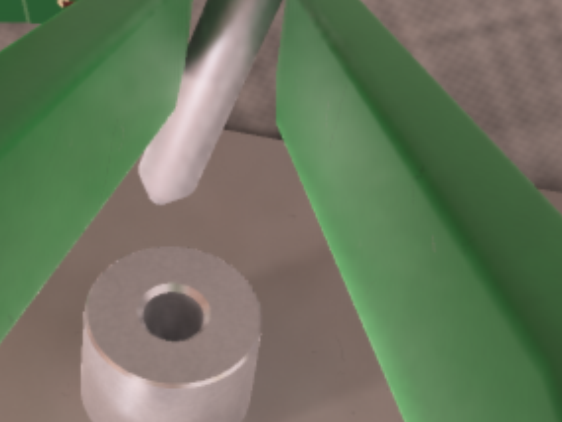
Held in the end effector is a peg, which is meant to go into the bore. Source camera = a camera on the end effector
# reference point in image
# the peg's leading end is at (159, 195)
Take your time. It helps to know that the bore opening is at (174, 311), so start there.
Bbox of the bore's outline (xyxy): [143, 288, 204, 336]
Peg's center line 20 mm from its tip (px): (206, 87)
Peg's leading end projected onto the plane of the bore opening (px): (147, 325)
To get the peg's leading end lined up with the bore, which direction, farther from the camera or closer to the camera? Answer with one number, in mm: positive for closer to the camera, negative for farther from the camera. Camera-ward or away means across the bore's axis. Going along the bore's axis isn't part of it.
-2.5
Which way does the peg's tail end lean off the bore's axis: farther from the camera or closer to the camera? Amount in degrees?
6.7° closer
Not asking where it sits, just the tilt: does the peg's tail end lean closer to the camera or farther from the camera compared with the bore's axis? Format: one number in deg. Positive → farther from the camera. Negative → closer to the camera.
-6.7
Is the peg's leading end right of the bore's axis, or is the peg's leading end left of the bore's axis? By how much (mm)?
3.3 mm left
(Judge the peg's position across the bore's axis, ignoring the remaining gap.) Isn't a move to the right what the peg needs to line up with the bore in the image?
Yes
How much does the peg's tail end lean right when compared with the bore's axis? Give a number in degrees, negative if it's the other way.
11.6
